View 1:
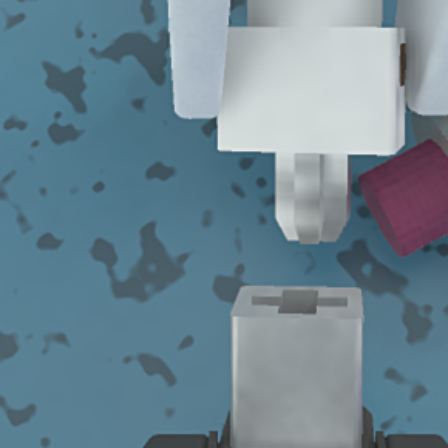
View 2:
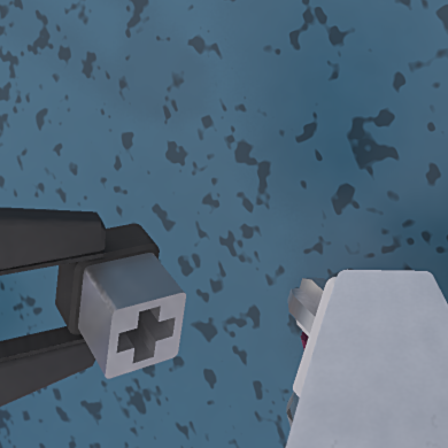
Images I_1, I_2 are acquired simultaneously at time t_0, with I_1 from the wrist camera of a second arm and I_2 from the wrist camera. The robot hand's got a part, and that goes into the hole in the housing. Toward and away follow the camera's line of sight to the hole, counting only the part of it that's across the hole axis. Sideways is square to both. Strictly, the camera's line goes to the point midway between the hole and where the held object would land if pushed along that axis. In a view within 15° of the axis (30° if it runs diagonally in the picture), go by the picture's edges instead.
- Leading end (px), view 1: (313, 239)
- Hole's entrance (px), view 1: (298, 301)
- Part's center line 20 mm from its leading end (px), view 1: (314, 98)
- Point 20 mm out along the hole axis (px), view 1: (299, 118)
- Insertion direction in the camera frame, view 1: [0.00, 0.99, 0.13]
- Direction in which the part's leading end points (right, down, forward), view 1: [0.00, 0.99, 0.14]
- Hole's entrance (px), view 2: (146, 334)
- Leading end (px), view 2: (302, 292)
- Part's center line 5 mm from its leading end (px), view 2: (316, 306)
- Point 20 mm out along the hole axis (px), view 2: (198, 411)
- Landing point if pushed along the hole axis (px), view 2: (301, 291)
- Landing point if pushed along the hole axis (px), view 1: (313, 241)
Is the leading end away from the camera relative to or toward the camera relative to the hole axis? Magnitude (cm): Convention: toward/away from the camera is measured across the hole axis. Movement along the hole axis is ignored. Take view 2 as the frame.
Away, 2.22 cm
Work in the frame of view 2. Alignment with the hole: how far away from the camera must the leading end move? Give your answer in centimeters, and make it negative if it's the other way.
-2.22
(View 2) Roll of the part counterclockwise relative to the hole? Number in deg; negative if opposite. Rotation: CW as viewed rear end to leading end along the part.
-9.0
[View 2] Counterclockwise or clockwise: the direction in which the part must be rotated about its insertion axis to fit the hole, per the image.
counterclockwise
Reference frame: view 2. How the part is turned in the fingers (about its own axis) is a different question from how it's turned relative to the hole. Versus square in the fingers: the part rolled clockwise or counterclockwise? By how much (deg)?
Clockwise, 20.4°
